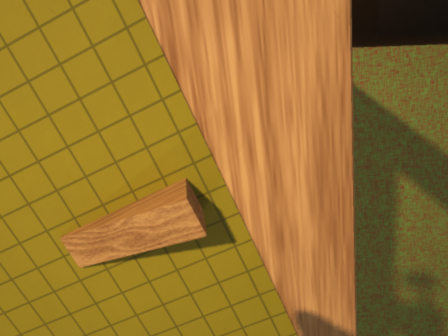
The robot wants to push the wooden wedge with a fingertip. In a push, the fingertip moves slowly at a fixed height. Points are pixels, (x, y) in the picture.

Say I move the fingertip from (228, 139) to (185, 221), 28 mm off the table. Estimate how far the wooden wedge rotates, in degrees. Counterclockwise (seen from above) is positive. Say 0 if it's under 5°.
-10
